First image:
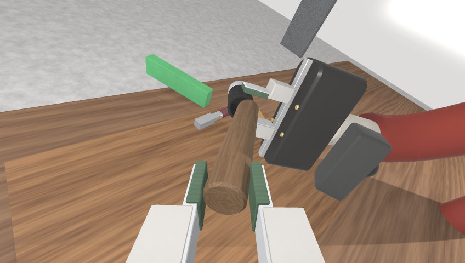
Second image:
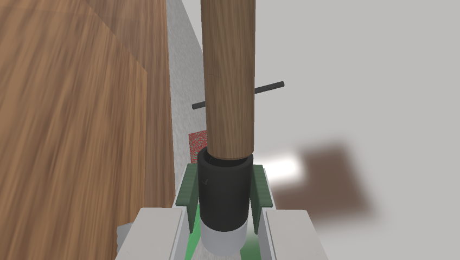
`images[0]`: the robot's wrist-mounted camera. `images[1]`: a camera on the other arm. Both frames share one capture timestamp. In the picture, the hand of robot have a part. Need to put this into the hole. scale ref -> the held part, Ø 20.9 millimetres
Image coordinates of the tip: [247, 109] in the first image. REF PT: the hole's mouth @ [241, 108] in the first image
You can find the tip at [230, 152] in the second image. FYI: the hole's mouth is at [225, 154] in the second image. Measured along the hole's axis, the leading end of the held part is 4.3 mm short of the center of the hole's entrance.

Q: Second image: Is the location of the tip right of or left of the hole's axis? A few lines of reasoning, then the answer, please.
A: Tip at [230, 152], hole at [225, 154]
Gap along the axis ≈ 4.3 mm
Pushed straight in, it lands at [230, 161]
Its miss has a component of 5.2 px right
Scale that way ≈ 2.09 px/mm
Offset = 5.2 / 2.09 = 2.5 mm
Final answer: Right

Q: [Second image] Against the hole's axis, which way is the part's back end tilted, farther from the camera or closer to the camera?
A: Farther

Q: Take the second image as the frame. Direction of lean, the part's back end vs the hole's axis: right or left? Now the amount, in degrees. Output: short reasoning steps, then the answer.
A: Tip at [230, 152]
50 mm back along its center line: [228, 32]
If it were straight, that would be at [235, 26]
The difference has a component of 6.3 px left
At about 2.69 px/mm, that's 6.3 / 2.69 = 2.3 mm
Its back end leans asin(2.3 / 50) = 3° that way, so its tip points right
Final answer: Left, 3 degrees

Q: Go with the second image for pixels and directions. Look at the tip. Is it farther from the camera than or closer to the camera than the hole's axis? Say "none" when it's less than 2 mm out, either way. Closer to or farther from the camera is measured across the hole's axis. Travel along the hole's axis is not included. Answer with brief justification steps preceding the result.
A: The second image: tip at [230, 152], hole at [225, 154]
The first image: tip at [247, 109], hole at [241, 108]
Let g be the gap along the axis, d the offset away from the second image's camera, and s the offset to the right in the second image
s ≈ 2.5 mm
In the second image it looks 0.9 mm out along the axis: 0.87 g + 0.49 d - 0.01 s = 0.9
In the first image it looks 6.4 mm across the axis (right is positive): -0.89 d + 0.45 s = 6.4
Solving: g = 4.4 mm, d = -5.9 mm
Final answer: Closer

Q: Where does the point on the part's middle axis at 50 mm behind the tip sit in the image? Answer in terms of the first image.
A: [241, 134]

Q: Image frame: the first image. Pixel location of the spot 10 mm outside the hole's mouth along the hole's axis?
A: [241, 112]

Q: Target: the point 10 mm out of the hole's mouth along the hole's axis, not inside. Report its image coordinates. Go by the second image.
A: [225, 136]

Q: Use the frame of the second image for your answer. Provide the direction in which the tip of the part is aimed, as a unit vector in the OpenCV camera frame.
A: [0.02, 0.98, 0.22]

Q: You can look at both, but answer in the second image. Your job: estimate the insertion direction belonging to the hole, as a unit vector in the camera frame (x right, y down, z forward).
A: [-0.03, 0.92, 0.38]

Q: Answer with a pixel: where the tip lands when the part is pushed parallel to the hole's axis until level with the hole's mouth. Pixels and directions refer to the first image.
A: [247, 107]
